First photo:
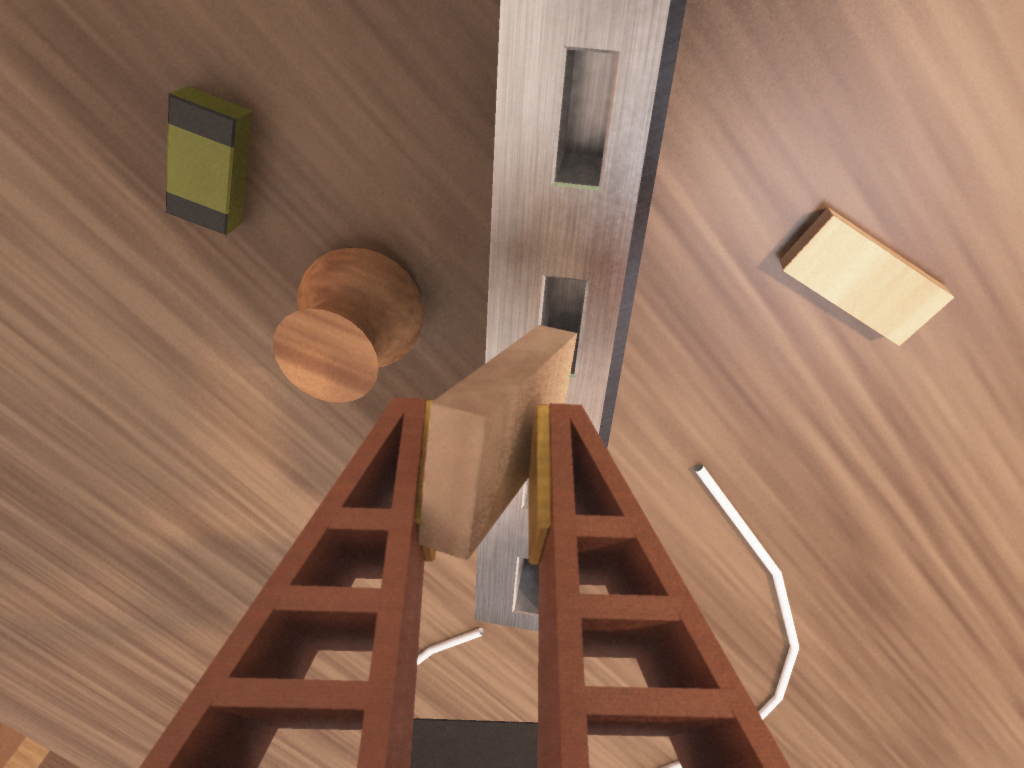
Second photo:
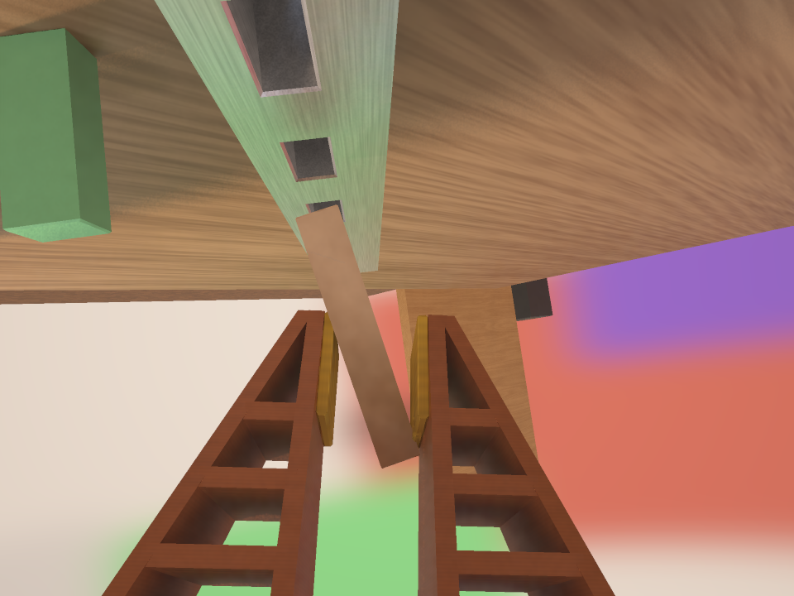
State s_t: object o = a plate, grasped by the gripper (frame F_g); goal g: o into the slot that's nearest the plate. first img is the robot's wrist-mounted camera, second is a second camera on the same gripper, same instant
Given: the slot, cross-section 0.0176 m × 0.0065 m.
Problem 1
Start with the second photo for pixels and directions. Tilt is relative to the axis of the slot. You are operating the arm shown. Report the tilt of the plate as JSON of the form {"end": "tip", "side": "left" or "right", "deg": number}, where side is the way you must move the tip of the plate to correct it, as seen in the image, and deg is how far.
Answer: {"end": "tip", "side": "right", "deg": 11.8}
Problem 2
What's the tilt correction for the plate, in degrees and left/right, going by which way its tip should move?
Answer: 11.8° right
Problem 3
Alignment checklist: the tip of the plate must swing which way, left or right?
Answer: right
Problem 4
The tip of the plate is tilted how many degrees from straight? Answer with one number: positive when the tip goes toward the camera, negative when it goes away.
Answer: +14.4°
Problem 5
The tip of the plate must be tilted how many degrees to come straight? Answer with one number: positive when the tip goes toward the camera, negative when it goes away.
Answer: -14.4°
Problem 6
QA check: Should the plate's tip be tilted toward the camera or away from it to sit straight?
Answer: The tip should be tilted 14.4° away from the camera.
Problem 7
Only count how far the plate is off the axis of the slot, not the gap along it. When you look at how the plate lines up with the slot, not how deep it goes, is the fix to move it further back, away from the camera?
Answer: Yes
